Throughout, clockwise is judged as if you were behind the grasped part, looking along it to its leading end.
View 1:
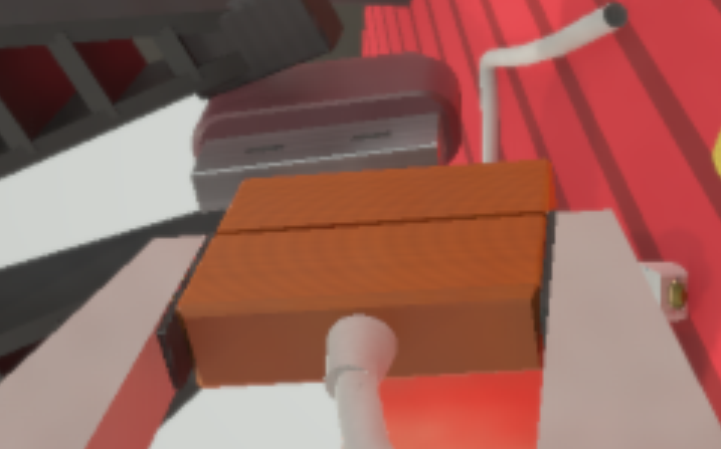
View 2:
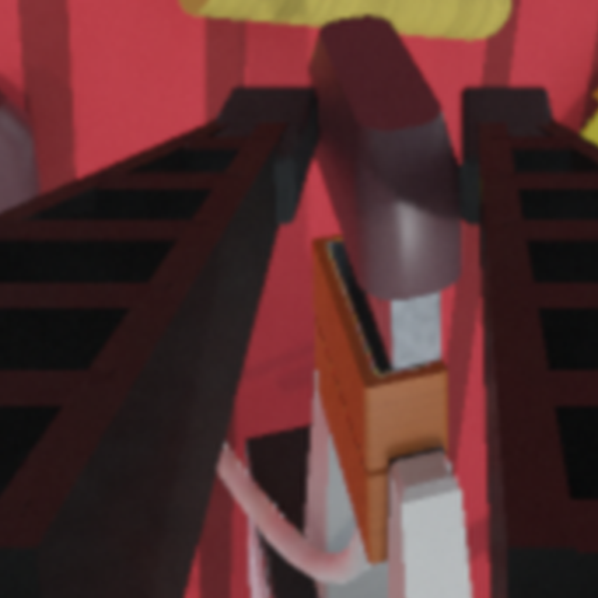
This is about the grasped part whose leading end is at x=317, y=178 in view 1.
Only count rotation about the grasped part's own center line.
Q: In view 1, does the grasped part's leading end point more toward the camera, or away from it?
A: toward
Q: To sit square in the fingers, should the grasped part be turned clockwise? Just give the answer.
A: yes
